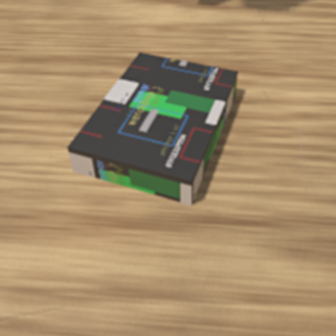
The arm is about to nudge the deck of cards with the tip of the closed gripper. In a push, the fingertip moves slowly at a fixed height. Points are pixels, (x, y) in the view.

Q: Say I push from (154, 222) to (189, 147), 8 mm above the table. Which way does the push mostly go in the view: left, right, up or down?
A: up

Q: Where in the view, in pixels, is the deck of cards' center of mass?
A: (161, 117)

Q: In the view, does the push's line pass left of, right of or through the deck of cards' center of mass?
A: Right of it

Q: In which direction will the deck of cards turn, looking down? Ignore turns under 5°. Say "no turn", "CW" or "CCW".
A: CCW
